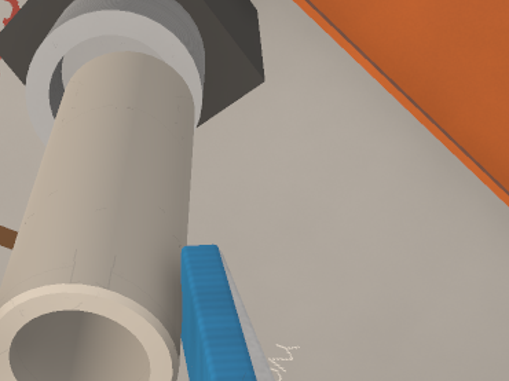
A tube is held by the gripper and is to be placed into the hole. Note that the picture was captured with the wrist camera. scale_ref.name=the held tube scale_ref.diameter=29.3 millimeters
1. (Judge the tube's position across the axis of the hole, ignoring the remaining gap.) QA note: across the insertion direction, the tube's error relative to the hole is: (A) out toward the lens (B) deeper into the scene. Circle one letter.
A

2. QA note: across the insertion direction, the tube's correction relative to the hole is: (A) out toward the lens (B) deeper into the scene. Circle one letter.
B

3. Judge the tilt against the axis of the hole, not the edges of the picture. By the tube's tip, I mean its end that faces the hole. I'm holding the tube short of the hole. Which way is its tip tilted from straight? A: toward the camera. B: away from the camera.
A

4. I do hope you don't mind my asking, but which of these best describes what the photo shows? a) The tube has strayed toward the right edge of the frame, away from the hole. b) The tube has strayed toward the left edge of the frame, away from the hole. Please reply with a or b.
a

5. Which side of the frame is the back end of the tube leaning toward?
Right

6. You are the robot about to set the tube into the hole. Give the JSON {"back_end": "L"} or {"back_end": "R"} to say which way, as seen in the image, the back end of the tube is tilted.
{"back_end": "R"}
